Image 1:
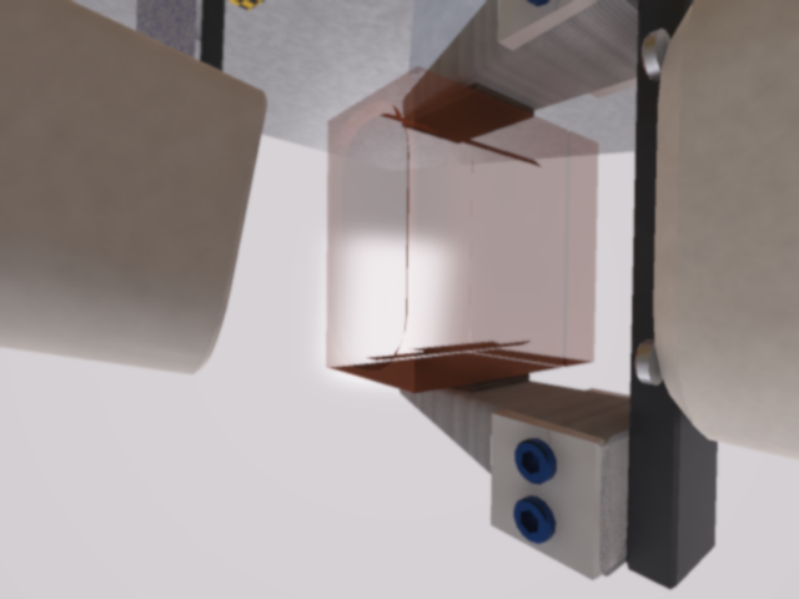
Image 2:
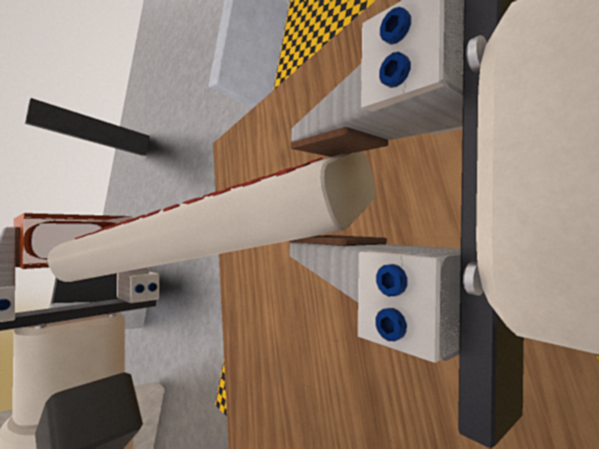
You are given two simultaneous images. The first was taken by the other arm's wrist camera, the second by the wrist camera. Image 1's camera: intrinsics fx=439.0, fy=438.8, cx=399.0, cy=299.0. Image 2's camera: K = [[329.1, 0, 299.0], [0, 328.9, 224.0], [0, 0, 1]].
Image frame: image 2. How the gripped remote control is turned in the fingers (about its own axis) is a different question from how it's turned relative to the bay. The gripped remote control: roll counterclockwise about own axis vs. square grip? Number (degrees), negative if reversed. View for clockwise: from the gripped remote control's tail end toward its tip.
19
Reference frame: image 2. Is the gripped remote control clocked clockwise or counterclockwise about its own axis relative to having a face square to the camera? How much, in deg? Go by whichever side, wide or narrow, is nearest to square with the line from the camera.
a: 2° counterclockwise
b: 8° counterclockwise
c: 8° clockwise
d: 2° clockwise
b
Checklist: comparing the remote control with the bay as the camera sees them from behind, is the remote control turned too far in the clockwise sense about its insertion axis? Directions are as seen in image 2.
No
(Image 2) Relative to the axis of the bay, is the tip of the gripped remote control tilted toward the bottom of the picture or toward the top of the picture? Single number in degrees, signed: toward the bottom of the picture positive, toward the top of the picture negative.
9
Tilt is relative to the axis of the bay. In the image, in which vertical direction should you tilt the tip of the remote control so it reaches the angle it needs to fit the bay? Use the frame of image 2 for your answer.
Up
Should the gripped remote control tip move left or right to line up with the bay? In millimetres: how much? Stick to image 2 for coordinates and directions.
0.5 mm right
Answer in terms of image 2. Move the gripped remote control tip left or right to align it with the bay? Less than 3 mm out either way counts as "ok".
ok
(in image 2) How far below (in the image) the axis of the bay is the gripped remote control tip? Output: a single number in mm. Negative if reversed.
6.1
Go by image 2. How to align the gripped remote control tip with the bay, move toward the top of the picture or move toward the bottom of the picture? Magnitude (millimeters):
6.1 mm up
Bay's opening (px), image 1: (363, 238)
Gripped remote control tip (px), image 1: (233, 224)
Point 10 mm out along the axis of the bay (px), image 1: (313, 233)
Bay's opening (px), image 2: (83, 240)
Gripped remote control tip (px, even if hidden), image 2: (93, 251)
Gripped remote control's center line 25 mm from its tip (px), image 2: (122, 244)
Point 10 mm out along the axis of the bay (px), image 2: (87, 239)
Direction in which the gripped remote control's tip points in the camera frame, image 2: [-0.84, 0.18, 0.51]
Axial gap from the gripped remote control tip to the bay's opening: 24.9 mm
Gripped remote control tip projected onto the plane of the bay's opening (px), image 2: (81, 251)
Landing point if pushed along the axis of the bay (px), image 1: (383, 239)
